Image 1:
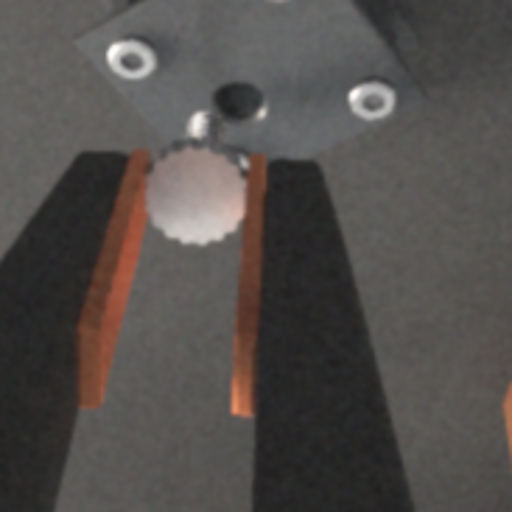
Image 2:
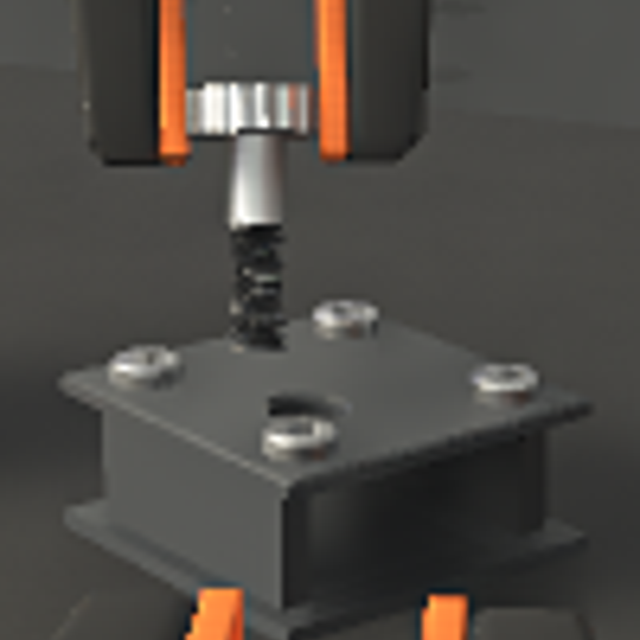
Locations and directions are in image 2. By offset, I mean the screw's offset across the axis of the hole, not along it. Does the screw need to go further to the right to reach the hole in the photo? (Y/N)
Y
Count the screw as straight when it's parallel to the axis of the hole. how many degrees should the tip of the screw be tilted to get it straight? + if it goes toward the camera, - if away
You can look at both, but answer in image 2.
-20°
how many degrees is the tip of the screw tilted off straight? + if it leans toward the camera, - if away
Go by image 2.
+20°
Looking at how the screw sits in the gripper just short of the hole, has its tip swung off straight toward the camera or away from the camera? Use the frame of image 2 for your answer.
Its tip has swung 20° toward the camera.
